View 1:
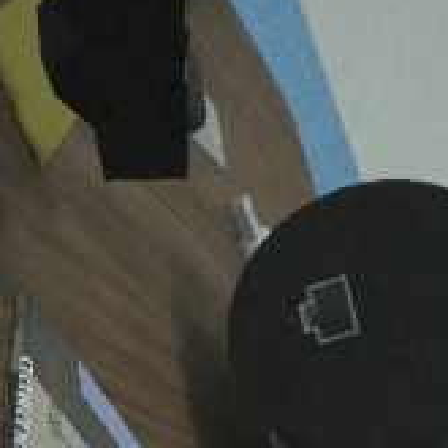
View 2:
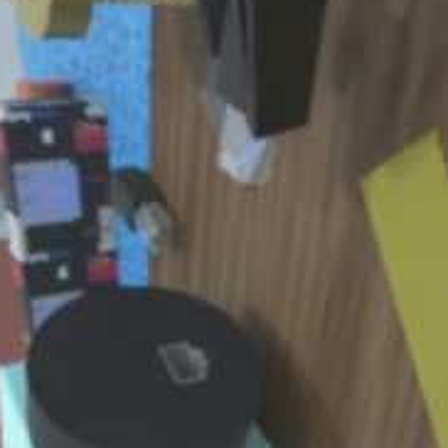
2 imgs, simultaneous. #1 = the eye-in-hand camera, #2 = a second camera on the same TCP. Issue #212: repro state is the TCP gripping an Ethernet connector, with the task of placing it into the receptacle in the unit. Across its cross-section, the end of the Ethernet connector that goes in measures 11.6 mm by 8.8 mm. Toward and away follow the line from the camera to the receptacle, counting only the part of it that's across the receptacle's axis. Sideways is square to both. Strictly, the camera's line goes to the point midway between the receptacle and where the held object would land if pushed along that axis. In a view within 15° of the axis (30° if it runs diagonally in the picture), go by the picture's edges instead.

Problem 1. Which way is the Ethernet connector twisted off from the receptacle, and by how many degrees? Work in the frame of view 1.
Clockwise, 5°
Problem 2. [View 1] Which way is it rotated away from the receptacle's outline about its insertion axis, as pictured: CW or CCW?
CW
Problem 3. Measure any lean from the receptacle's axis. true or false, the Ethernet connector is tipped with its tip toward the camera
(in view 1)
false
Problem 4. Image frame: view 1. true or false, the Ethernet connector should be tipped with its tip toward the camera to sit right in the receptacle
true
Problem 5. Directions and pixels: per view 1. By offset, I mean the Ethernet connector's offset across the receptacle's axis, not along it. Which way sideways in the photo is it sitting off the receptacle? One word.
left
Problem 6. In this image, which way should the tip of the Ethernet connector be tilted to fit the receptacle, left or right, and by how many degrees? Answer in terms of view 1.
Left, 7 degrees
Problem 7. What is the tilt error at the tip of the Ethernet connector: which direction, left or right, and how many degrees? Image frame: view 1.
Right, 7°
